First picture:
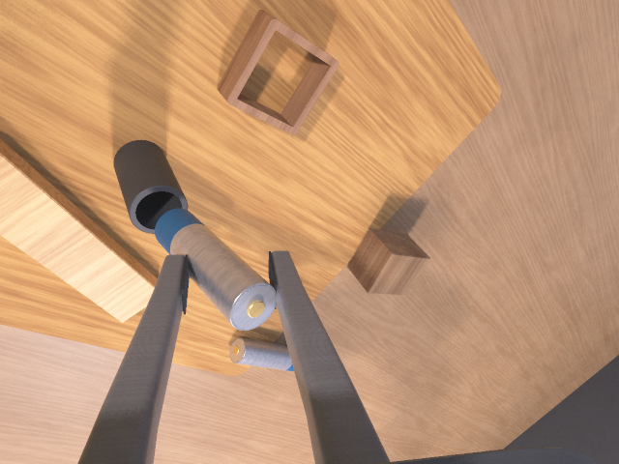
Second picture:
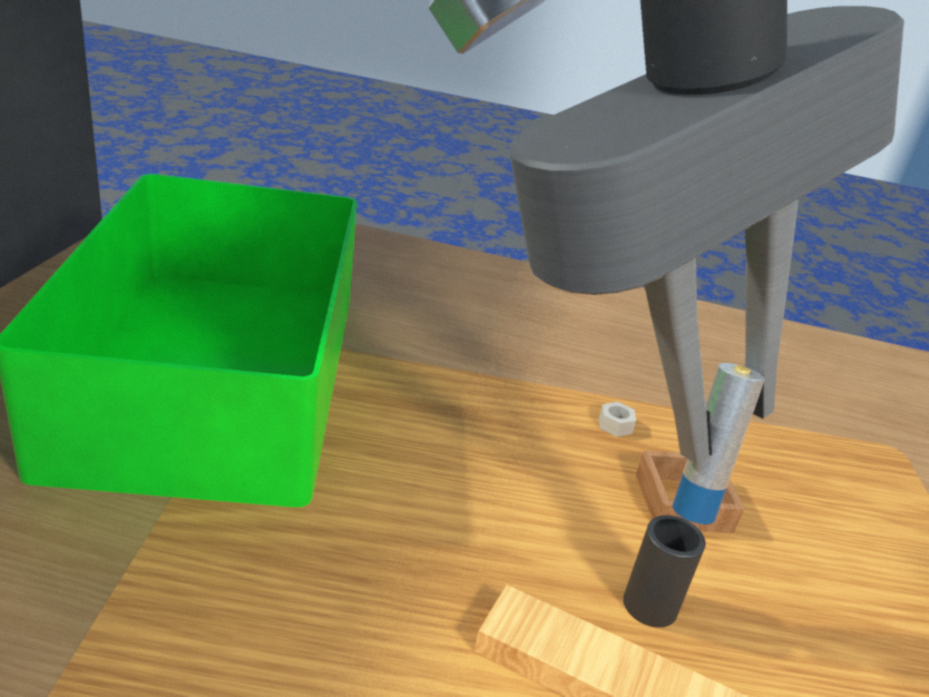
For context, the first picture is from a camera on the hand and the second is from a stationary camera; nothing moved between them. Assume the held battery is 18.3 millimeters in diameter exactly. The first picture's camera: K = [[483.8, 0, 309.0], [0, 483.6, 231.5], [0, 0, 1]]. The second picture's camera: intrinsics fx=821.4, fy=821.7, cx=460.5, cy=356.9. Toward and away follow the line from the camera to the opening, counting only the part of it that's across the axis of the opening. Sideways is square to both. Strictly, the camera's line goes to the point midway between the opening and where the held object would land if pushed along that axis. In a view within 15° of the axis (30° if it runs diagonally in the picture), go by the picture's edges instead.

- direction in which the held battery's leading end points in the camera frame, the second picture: [-0.20, 0.93, 0.32]
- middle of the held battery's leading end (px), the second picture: (693, 513)
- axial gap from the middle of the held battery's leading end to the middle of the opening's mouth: 12 mm
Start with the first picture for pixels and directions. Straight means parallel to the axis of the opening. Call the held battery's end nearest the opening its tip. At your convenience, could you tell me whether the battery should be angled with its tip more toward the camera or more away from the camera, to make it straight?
Toward
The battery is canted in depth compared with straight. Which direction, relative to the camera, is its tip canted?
Away from the camera
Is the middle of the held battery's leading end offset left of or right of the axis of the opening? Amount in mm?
3 mm right
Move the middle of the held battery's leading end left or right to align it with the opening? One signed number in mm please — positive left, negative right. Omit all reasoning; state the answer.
+3
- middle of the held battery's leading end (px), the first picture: (175, 227)
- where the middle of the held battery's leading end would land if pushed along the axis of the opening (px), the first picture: (168, 212)
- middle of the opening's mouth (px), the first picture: (159, 210)
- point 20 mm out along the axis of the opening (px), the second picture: (689, 499)
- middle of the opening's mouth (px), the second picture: (676, 534)
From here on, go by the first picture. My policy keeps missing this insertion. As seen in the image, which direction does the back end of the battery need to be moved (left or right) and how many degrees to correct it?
Left, 12 degrees
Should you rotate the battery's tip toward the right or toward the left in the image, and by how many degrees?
Toward the right, 12°
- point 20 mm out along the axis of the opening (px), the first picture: (170, 237)
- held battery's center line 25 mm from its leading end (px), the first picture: (201, 254)
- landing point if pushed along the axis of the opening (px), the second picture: (685, 534)
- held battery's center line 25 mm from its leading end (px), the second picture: (711, 460)
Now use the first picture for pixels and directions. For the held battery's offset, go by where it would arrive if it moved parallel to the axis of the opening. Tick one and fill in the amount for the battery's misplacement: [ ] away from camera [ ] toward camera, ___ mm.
Away from camera, 2 mm
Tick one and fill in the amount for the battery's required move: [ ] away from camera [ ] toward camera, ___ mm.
Toward camera, 2 mm
